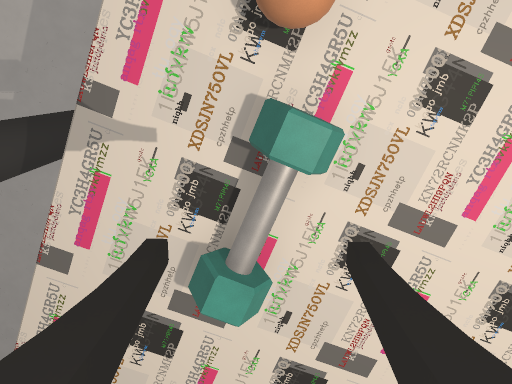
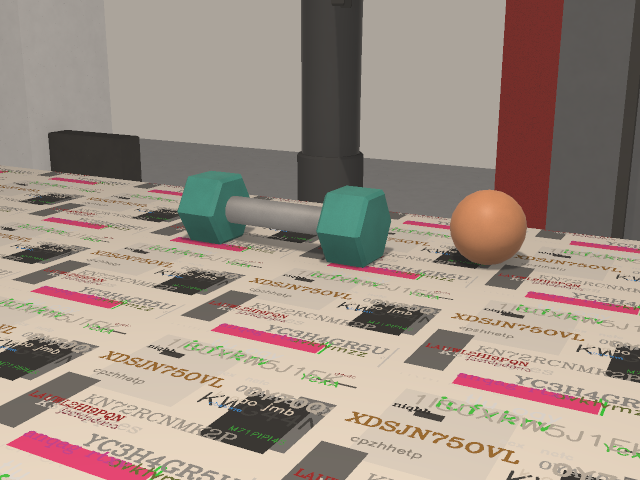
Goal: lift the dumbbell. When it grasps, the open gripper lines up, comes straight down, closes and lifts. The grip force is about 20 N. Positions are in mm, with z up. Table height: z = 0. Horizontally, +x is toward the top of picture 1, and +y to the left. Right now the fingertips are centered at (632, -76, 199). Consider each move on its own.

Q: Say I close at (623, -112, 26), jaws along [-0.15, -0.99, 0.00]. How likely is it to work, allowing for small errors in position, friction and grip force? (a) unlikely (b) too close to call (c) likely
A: b

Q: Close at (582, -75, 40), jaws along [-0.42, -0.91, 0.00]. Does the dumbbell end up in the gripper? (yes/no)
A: no
